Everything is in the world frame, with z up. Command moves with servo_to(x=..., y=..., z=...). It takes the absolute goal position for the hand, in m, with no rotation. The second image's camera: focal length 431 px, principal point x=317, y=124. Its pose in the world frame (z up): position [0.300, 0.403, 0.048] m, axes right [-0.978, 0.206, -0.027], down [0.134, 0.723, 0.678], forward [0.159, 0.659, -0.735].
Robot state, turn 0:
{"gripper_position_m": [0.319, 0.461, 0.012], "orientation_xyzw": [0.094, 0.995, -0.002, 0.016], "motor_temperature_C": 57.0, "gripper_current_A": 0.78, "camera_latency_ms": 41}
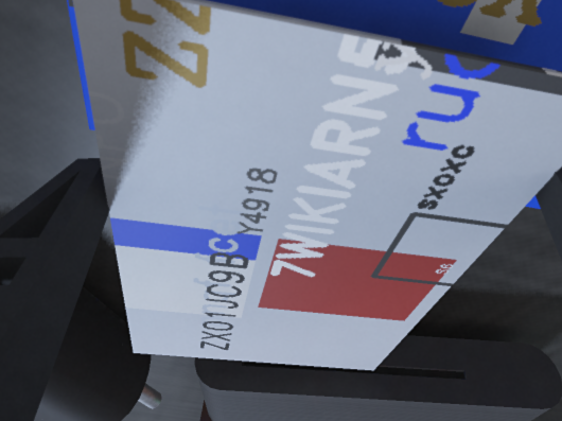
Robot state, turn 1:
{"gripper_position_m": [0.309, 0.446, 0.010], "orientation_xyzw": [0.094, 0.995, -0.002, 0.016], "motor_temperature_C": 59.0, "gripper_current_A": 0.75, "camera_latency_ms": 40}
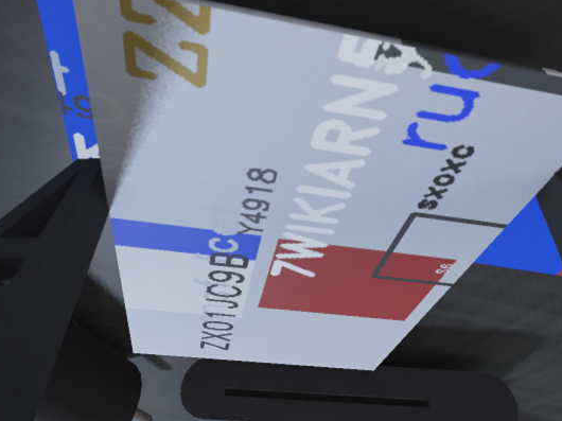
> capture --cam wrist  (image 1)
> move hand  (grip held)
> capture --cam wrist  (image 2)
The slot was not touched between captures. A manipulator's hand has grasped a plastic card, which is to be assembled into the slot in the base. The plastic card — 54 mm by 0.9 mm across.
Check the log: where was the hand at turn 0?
[0.319, 0.461, 0.012]
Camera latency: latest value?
40 ms
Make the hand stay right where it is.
servo_to(x=0.309, y=0.446, z=0.010)
